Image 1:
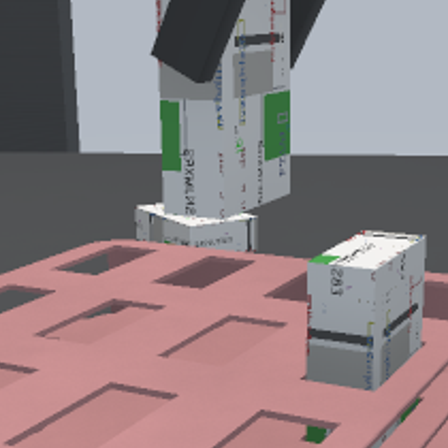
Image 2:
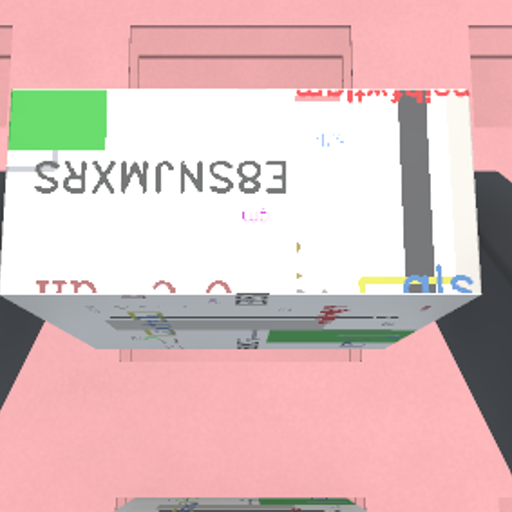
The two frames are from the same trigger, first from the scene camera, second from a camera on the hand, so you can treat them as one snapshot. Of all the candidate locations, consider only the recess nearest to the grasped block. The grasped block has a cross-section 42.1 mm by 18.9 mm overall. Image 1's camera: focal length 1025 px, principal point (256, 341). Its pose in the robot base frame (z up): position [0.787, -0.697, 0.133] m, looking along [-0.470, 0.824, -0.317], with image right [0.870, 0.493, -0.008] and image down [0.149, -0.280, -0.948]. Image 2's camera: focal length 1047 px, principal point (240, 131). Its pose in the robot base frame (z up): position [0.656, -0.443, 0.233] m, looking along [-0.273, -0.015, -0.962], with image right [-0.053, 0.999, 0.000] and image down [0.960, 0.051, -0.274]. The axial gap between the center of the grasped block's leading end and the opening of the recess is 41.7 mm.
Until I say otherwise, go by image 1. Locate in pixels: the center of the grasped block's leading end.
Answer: (229, 203)
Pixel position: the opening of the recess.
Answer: (226, 338)
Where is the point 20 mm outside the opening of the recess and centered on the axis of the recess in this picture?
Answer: (224, 275)
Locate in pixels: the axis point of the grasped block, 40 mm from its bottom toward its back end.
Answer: (227, 61)
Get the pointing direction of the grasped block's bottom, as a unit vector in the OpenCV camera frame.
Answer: [0.01, 0.95, 0.32]
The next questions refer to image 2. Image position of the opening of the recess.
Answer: (240, 303)
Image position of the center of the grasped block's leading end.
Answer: (240, 285)
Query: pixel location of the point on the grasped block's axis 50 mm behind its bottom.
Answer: (240, 221)
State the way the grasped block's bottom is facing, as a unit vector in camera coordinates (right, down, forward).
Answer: [0.00, 0.27, 0.96]
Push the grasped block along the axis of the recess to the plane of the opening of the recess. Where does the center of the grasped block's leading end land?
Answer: (240, 314)
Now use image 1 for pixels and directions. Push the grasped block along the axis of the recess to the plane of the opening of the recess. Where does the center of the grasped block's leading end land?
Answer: (232, 339)
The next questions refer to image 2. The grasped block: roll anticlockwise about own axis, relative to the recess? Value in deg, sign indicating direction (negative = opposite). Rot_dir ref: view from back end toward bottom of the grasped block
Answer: 0
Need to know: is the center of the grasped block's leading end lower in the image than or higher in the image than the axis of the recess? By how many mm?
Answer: lower, 2.1 mm
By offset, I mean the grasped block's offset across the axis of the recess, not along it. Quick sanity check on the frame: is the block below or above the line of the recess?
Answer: Below
